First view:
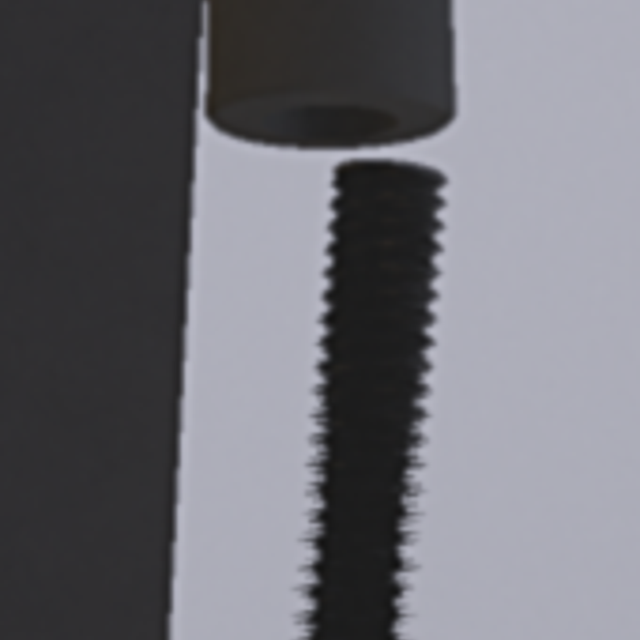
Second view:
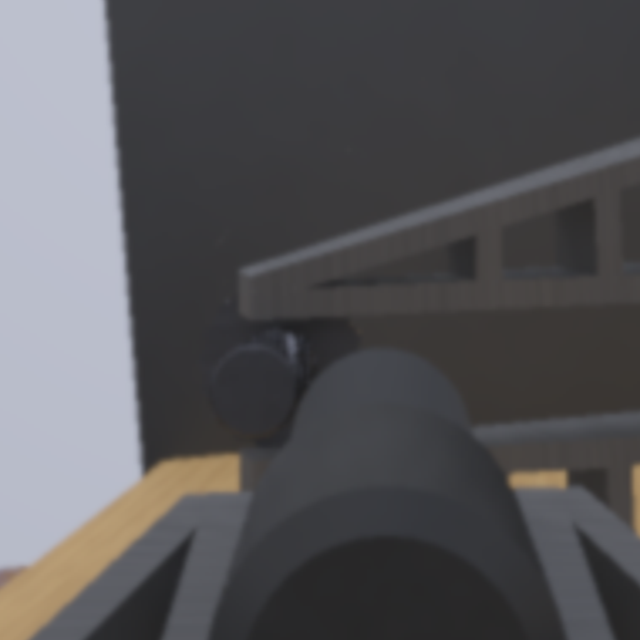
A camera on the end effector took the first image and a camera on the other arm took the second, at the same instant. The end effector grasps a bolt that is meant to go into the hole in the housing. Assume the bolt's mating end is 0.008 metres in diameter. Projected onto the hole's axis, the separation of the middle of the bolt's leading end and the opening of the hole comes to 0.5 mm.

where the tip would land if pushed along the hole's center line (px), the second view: (253, 392)
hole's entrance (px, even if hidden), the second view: (382, 440)
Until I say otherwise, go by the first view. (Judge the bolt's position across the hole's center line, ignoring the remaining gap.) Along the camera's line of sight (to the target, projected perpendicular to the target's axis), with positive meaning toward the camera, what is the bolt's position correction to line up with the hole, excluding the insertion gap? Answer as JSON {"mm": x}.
{"mm": 11.3}
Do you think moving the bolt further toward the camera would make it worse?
No
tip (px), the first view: (390, 170)
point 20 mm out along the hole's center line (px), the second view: (381, 398)
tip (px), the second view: (253, 391)
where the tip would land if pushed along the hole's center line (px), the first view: (390, 164)
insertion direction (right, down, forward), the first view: [0.01, -0.95, 0.32]
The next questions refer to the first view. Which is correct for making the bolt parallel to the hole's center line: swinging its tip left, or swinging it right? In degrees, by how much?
left, 6 degrees
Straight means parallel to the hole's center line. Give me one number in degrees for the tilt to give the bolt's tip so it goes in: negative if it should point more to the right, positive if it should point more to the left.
+6°
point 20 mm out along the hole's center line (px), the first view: (333, 463)
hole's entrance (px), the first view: (330, 122)
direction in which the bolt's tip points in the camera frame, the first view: [0.11, -0.95, 0.31]
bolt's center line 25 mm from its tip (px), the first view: (357, 563)
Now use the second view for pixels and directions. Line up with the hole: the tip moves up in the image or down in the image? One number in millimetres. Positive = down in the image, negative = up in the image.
4.0
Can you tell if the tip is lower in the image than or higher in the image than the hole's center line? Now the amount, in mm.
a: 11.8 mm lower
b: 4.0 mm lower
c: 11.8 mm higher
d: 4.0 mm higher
d
